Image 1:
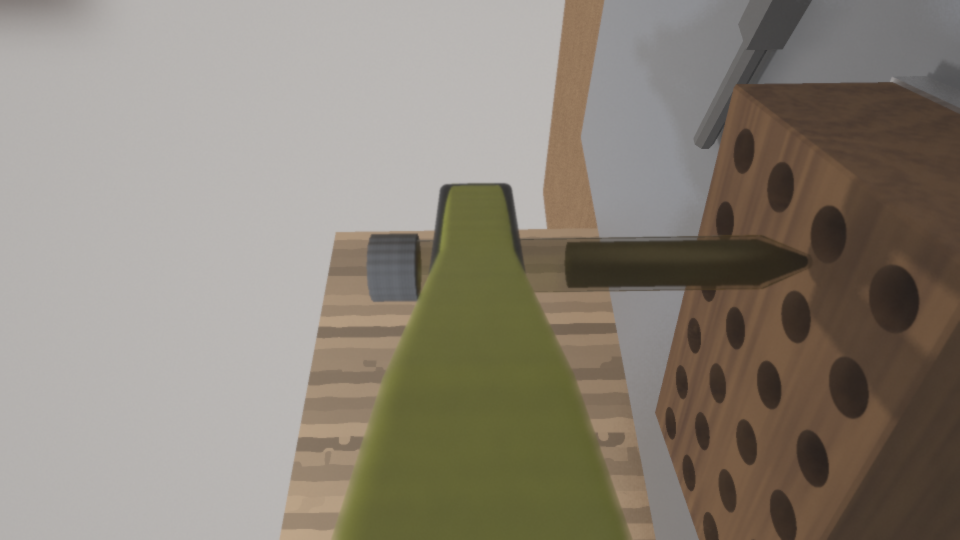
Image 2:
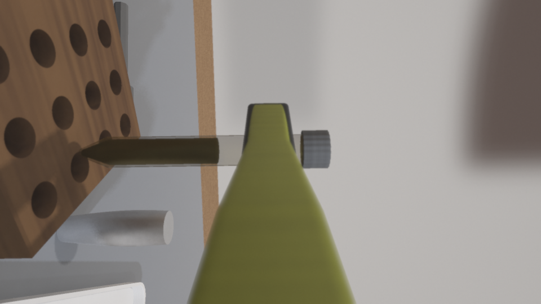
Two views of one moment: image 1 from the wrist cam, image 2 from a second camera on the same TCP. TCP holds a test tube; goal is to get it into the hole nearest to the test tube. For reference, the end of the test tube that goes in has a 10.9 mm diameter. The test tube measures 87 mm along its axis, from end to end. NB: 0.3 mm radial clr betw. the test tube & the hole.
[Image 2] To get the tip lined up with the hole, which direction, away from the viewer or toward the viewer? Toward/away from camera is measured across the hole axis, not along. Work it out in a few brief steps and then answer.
Image 2: tip at x=80, y=152, hole at x=80, y=167
Image 1: tip at x=808, y=261, hole at x=827, y=234
Let g be the gap along the axis, d the offset away from image 2's camera, and s the offset downward in image 2
s ≈ -5.1 mm
In image 2 it looks 0.1 mm out along the axis: 0.86 g + 0.51 d + 0.01 s = 0.1
In image 1 it looks 5.3 mm across the axis (down is positive): -0.85 d - 0.52 s = 5.3
Solving: g = 2.0 mm, d = -3.1 mm
Answer: Away

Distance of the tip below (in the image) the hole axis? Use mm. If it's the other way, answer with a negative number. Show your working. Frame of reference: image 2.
Tip at x=80, y=152, hole at x=80, y=167
Gap along the axis ≈ 2.0 mm
Pushed straight in, it lands at x=75, y=152
Its miss has a component of 14.3 px toward the top of the picture
Scale that way ≈ 2.79 px/mm
Offset = 14.3 / 2.79 = 5.1 mm
Answer: -5.1
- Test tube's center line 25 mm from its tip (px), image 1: x=684, y=263
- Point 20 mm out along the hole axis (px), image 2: x=135, y=166
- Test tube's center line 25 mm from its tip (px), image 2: x=151, y=151
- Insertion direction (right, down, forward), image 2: [-1.00, 0.01, -0.01]
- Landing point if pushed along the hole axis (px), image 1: x=818, y=261
